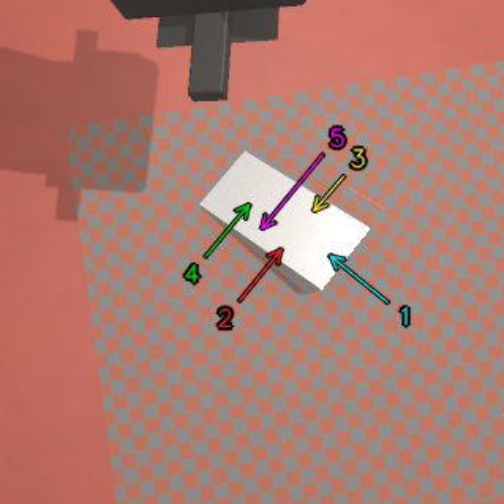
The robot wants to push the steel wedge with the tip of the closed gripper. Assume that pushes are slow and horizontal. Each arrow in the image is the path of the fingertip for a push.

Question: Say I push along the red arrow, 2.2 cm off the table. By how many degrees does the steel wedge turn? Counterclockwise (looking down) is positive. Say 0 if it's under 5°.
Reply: 0
